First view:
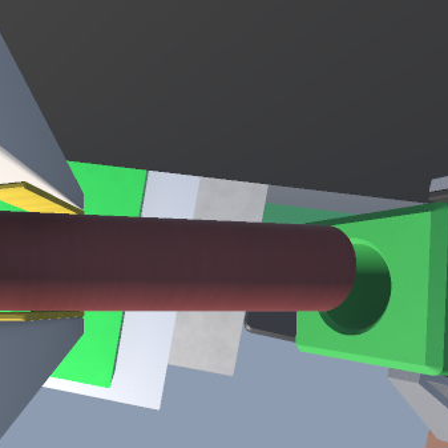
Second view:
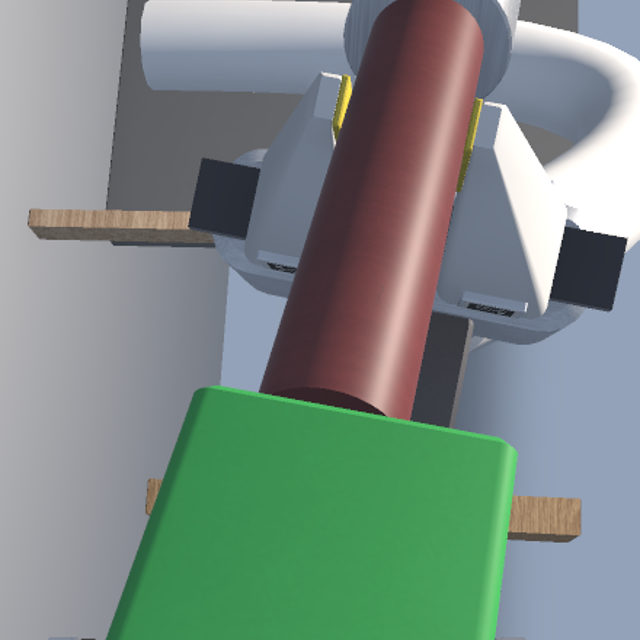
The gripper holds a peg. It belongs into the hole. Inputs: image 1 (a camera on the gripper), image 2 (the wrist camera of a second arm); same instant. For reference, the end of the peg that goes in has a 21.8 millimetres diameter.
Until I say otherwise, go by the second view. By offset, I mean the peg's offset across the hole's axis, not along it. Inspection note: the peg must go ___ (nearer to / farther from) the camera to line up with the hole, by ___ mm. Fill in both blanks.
Nearer to, 1.7 mm
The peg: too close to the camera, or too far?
Too far
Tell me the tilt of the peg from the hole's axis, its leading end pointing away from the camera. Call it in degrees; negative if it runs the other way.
0
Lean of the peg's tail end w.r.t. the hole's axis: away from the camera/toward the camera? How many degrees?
0°
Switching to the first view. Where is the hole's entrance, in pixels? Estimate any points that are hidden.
[348, 287]
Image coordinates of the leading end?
[321, 268]
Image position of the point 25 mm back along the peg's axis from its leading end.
[234, 266]
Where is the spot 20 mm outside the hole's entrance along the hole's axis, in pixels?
[282, 286]
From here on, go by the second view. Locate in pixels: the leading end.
[326, 436]
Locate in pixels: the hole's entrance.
[345, 495]
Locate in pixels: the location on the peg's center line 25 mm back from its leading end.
[359, 306]
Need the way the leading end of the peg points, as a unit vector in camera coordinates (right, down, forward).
[-0.23, 0.80, -0.56]
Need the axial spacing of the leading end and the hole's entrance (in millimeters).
9.7 mm
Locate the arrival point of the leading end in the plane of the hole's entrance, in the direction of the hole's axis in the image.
[311, 494]
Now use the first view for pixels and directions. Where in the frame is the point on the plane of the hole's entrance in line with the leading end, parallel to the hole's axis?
[353, 269]
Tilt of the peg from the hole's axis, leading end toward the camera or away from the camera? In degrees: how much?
0°
